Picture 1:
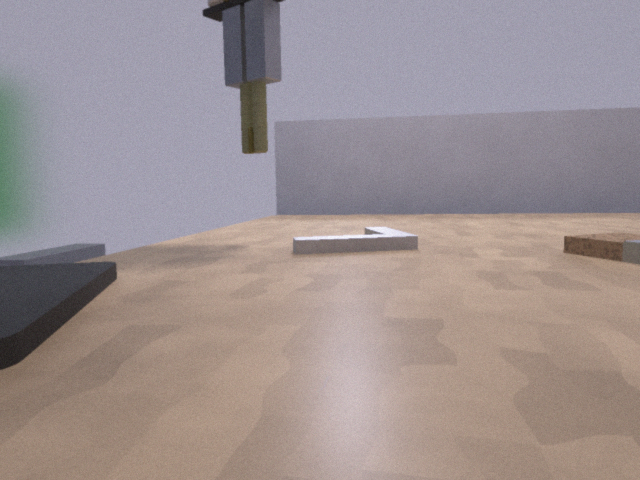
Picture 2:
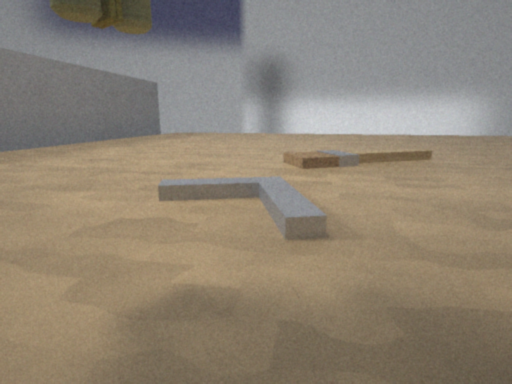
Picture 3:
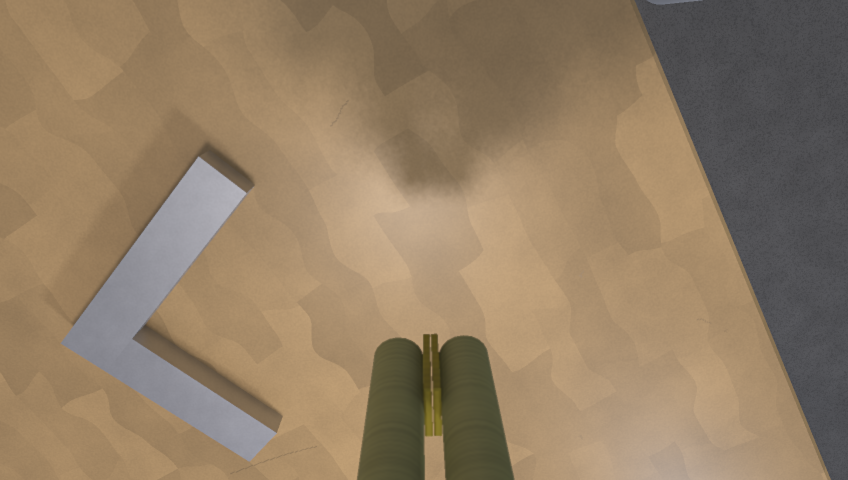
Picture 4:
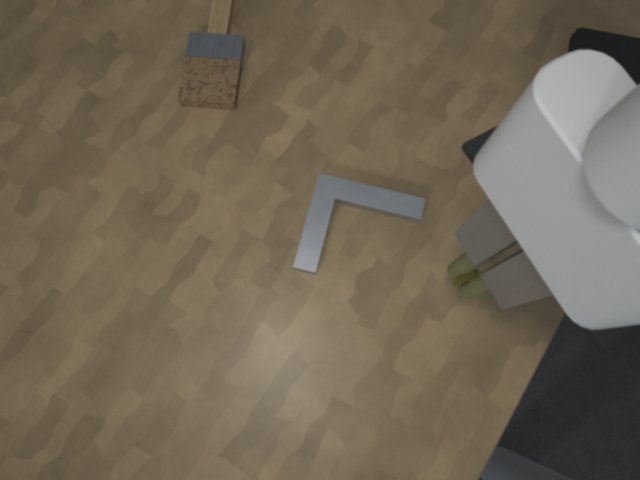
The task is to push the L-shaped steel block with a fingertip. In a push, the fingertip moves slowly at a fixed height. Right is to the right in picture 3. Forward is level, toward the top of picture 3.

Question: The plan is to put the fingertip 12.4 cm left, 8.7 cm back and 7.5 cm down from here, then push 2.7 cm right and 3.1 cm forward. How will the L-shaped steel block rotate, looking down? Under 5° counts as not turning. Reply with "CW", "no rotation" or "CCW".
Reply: CCW
